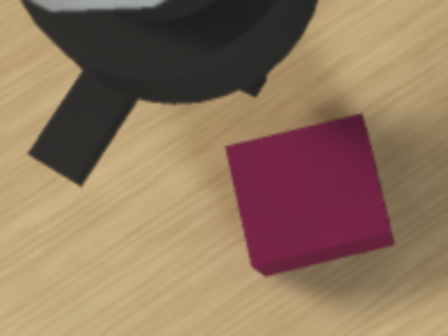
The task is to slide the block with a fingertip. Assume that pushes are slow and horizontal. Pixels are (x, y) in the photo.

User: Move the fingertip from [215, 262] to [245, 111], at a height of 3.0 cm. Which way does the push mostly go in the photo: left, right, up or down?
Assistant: up

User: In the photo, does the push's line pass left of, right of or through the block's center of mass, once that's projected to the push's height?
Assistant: Left of it

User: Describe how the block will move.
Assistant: It slides, and turns clockwise by about 15° (seen from above).
